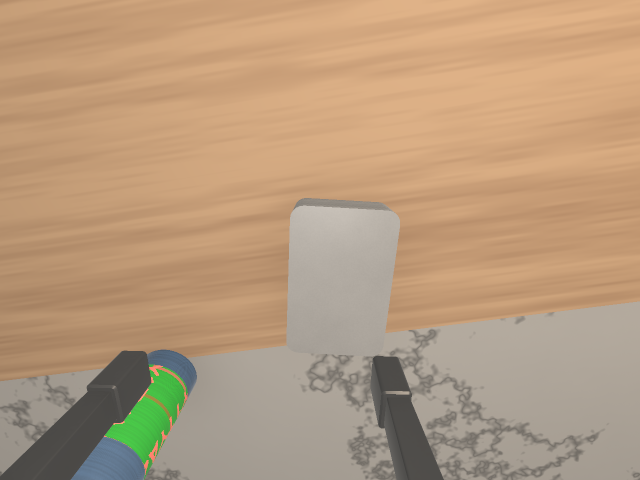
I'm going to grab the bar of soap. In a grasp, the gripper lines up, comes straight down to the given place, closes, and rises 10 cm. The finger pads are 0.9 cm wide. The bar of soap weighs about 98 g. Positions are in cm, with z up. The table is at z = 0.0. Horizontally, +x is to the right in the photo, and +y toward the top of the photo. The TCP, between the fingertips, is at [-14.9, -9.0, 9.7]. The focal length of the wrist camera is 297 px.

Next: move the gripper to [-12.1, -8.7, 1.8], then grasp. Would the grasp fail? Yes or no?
No

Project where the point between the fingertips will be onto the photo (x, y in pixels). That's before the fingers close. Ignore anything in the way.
[339, 265]

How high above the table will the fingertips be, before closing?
1.8 cm
